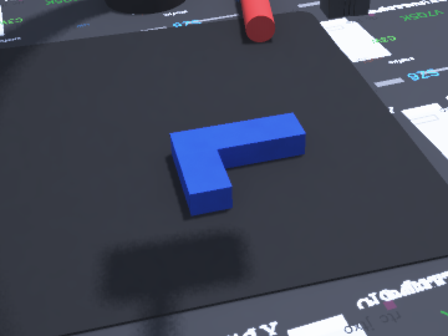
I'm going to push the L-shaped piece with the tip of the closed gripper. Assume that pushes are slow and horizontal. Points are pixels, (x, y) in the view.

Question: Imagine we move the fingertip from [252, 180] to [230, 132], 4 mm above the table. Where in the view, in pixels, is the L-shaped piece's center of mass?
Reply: [228, 154]

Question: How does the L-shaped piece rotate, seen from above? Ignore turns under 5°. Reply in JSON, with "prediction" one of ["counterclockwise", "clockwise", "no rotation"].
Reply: {"prediction": "counterclockwise"}
